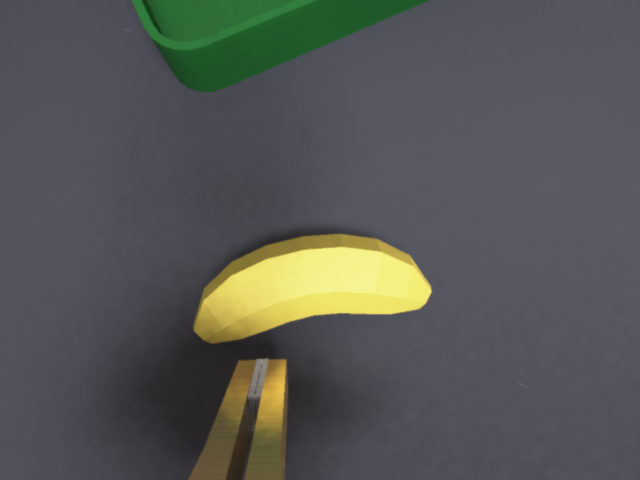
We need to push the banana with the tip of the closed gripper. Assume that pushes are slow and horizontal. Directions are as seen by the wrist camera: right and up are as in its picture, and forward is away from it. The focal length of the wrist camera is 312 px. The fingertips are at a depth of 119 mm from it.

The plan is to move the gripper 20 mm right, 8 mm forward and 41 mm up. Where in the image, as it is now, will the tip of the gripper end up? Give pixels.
(316, 265)

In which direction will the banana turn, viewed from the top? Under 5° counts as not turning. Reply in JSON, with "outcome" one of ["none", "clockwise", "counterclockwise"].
{"outcome": "clockwise"}
